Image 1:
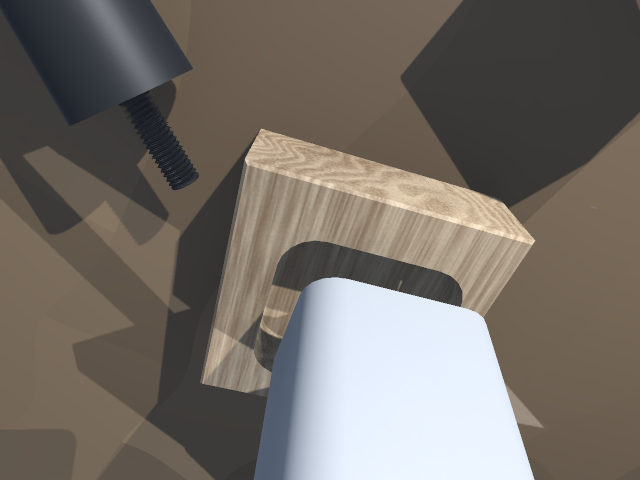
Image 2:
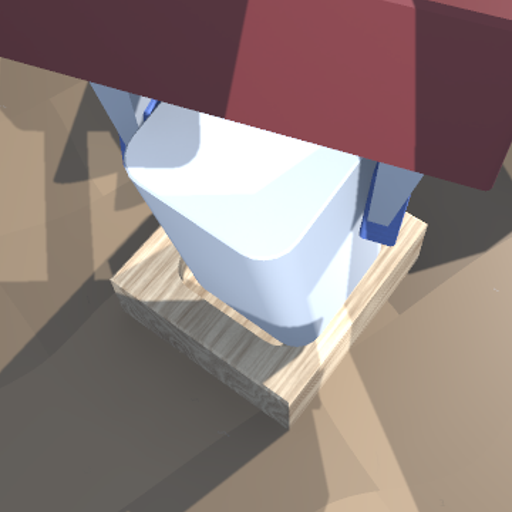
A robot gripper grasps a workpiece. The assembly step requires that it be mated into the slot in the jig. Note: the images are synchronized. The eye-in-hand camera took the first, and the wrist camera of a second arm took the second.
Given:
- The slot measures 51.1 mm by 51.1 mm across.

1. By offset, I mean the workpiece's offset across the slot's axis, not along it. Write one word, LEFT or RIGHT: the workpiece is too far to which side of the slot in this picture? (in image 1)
RIGHT
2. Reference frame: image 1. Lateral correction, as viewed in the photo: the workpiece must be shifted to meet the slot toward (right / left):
Left
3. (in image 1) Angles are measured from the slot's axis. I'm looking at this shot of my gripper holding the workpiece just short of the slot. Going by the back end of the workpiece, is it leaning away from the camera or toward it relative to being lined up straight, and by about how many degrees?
Away from the camera, 10°
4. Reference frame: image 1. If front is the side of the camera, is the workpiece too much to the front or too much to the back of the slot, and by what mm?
Too much to the back, 1.7 mm.
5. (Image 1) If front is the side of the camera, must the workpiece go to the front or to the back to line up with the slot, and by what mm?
To the front, 1.7 mm.
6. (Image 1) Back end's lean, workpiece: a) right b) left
b
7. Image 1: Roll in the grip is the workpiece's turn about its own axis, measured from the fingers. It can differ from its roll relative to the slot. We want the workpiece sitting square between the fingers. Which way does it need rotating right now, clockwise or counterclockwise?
It needs rotating counterclockwise, by 18°.
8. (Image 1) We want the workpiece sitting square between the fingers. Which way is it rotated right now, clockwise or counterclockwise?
Right now it's rotated clockwise, by 18°.
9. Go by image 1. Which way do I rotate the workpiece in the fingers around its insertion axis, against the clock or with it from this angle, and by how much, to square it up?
Against the clock, 18°
